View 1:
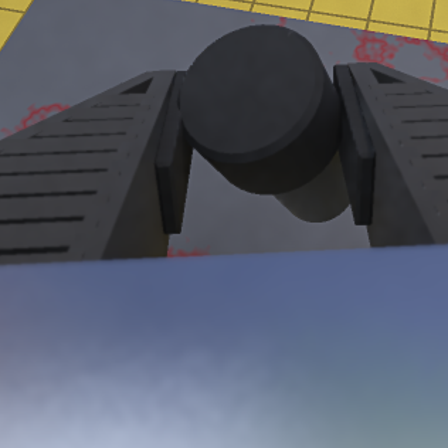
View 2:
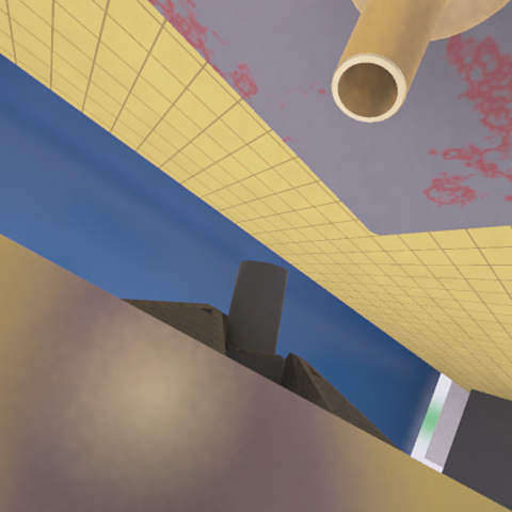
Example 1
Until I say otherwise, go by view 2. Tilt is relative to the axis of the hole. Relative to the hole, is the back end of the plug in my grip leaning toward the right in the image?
Yes

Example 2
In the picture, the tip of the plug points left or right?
left

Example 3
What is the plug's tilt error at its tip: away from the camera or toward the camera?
The tip is off by 2° toward the camera.

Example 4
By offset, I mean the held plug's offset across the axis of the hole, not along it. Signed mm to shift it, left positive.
-7 mm

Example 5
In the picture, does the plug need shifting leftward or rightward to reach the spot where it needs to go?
It needs shifting rightward.

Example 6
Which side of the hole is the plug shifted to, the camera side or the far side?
The far side, 14 mm.

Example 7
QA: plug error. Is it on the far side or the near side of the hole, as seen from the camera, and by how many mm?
Far side, 14 mm
